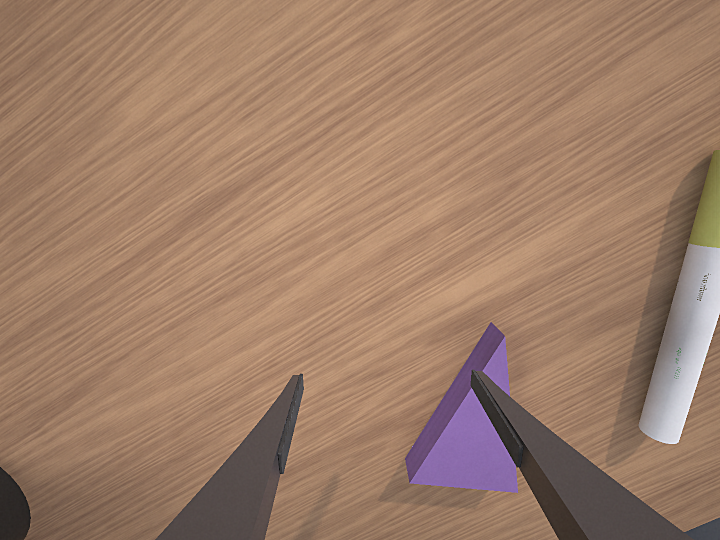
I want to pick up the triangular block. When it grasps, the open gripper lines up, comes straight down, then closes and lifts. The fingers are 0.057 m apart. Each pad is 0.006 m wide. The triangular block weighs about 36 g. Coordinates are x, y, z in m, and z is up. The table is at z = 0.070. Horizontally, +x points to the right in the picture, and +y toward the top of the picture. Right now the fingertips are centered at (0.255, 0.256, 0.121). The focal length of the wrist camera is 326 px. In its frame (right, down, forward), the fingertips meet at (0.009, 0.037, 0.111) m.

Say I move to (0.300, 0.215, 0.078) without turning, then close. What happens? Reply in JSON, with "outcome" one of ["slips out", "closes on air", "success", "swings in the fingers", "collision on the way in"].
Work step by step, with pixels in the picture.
Open fingertips: (408, 400) and (520, 397)
Their height above the table: 0.008 m
Way in: clear.
The fingers overlap it by 0.008 m from their tips.
Width at the pads: 0.027 m
Once gripped, the pads press on it about 20° from head-on.
Weight: about 36 g
Center of mass: (471, 430), 0.019 m horizontally from the middle of where it's gripped
The pads can hold that.
Answer: {"outcome": "success"}
